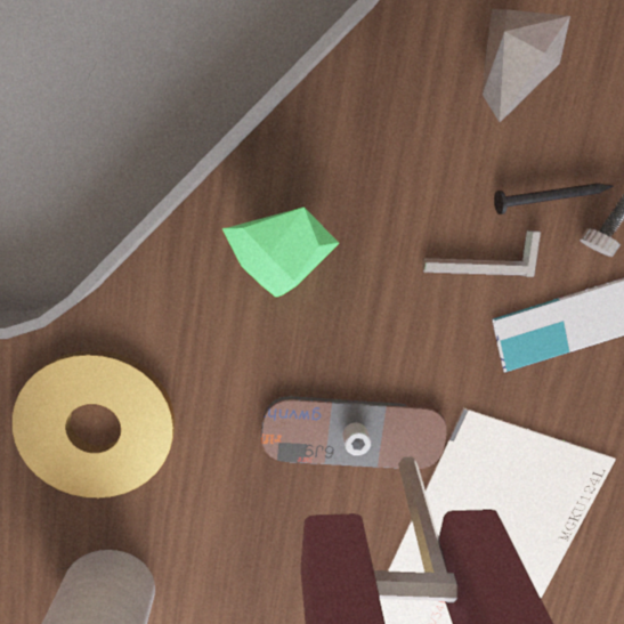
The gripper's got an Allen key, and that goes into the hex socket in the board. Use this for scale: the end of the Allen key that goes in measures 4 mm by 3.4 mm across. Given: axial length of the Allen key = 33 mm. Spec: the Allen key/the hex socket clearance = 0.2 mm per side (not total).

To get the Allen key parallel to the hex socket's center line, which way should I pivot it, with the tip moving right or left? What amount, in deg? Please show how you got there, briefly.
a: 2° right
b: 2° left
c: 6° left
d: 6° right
Tip at (407, 463)
30 mm back along its center line: (439, 583)
If it were straight, that would be at (455, 571)
The difference has a component of 19.1 px left
At about 6.53 px/mm, that's 19.1 / 6.53 = 2.9 mm
Its rear end leans asin(2.9 / 30) = 6° that way, so its tip points right
Answer: c

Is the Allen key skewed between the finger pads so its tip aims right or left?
Right

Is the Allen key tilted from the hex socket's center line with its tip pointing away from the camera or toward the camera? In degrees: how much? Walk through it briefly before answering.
Tip at (407, 463)
30 mm back along its center line: (439, 583)
If it were straight, that would be at (455, 571)
The difference has a component of 7.2 px away from the camera
At about 5.4 px/mm, that's 7.2 / 5.4 = 1.3 mm
Its rear end leans asin(1.3 / 30) = 2° that way, so its tip points toward the camera
Answer: Toward, 2°

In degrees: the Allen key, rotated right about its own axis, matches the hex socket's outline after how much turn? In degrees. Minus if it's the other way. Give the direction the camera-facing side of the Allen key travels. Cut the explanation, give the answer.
+4

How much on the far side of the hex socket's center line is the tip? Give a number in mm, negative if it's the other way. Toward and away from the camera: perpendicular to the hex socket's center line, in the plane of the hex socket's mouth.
-16.7

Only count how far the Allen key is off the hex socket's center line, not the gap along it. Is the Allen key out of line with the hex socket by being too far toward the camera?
Yes
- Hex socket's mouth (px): (358, 444)
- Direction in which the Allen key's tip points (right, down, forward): [0.00, -0.30, 0.95]
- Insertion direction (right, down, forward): [-0.07, -0.23, 0.97]
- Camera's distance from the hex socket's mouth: 16.3 cm
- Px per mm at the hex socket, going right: 3.5
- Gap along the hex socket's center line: 41.1 mm
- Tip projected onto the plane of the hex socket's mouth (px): (371, 382)
